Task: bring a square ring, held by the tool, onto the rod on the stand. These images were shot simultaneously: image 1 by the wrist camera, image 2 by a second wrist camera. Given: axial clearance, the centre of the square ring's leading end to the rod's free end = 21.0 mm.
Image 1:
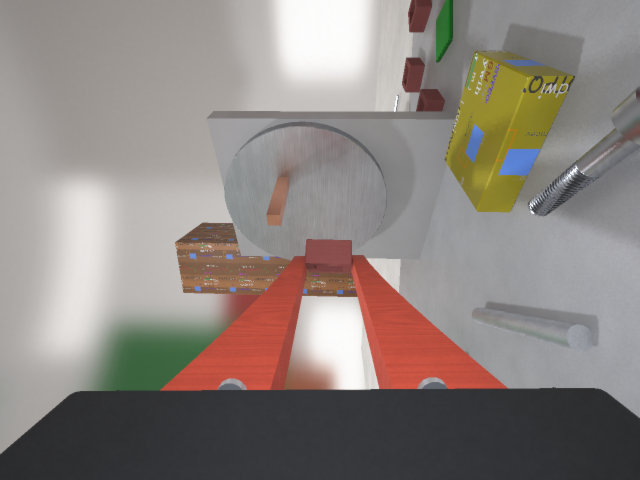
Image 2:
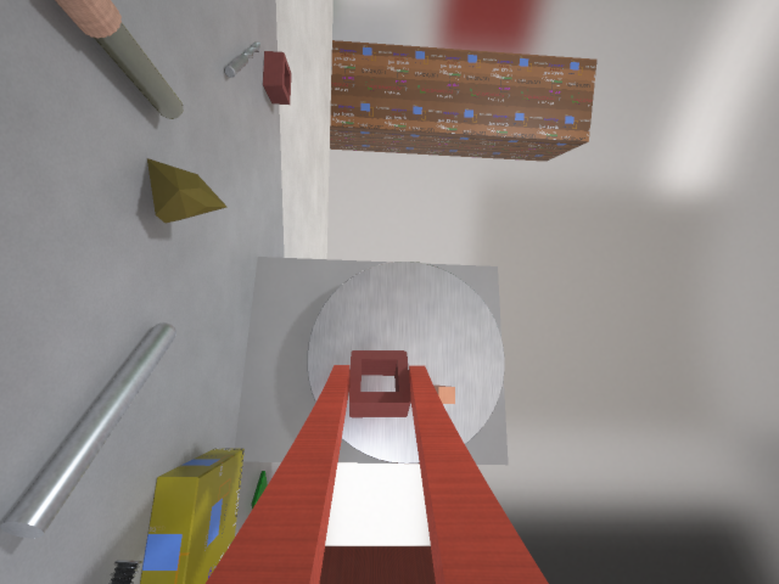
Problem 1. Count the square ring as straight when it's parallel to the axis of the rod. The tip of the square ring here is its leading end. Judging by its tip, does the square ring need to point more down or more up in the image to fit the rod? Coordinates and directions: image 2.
up

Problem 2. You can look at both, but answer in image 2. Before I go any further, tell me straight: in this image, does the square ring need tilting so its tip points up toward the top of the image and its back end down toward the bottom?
Yes

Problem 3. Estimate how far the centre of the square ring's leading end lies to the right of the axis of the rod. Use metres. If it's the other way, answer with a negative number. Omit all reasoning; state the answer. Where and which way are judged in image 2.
-0.0364

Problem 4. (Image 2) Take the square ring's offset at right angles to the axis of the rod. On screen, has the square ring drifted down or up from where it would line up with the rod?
Up

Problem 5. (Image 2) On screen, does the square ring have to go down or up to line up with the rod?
Down

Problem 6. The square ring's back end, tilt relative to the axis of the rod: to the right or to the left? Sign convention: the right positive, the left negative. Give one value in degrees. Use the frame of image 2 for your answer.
+2

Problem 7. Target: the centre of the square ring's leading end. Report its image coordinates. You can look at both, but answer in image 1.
(329, 246)

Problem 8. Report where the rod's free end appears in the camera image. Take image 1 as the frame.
(273, 220)

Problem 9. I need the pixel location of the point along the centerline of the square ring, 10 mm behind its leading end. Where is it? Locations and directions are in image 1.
(329, 262)

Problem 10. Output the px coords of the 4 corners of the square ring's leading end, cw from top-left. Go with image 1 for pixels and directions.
(305, 238), (352, 240), (350, 252), (310, 251)

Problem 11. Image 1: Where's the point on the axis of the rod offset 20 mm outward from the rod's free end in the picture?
(268, 241)

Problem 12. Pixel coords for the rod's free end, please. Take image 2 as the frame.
(446, 395)

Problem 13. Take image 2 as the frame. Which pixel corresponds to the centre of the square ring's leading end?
(378, 391)

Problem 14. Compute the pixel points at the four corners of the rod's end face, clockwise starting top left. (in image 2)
(438, 386), (454, 386), (455, 404), (438, 403)

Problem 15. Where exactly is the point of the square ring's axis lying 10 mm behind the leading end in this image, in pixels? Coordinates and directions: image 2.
(379, 379)

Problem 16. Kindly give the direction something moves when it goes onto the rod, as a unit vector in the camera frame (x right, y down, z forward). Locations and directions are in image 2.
[-0.06, 0.25, 0.97]

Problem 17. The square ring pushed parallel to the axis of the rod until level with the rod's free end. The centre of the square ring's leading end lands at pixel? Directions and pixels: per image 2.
(376, 389)

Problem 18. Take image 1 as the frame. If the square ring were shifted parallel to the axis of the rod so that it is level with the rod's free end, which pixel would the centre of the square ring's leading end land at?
(330, 223)

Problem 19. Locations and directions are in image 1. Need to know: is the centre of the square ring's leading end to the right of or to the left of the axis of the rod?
Right

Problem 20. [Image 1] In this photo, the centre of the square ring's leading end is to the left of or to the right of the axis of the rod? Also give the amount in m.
Right, 0.0364 m

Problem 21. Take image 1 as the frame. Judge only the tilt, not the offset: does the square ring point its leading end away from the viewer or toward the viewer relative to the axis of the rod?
Toward

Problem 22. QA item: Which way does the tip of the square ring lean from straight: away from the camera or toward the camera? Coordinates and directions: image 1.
The tip leans 31° toward the camera.
